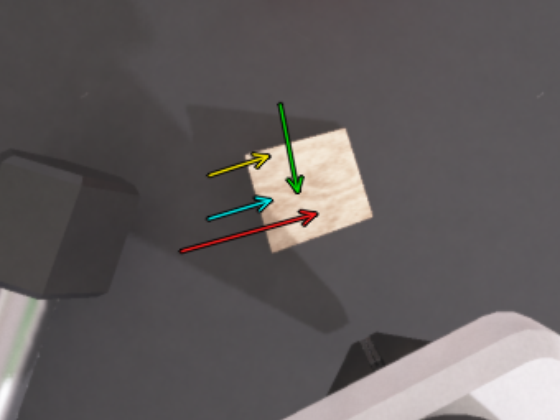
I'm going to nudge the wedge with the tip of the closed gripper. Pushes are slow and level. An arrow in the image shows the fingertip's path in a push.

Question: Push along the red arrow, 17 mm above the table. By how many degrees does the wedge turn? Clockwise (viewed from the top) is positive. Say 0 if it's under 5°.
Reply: -33
